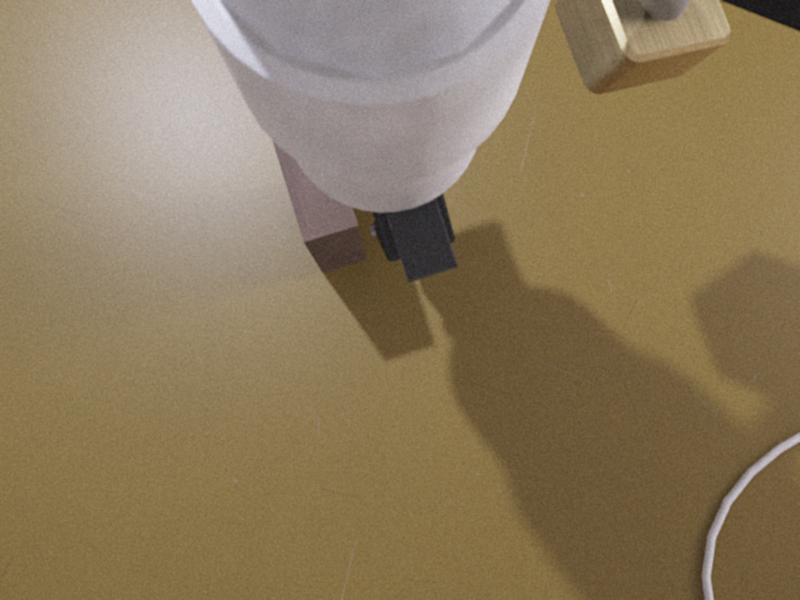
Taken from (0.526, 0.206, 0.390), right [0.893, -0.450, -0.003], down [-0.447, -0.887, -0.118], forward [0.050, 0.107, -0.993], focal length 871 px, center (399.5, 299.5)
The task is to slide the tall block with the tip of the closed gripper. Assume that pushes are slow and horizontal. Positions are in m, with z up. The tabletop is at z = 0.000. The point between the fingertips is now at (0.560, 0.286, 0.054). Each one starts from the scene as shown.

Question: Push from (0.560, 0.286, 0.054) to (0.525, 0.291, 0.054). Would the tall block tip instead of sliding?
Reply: Yes.

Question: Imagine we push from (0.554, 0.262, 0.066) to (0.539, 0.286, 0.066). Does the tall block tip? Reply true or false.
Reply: true
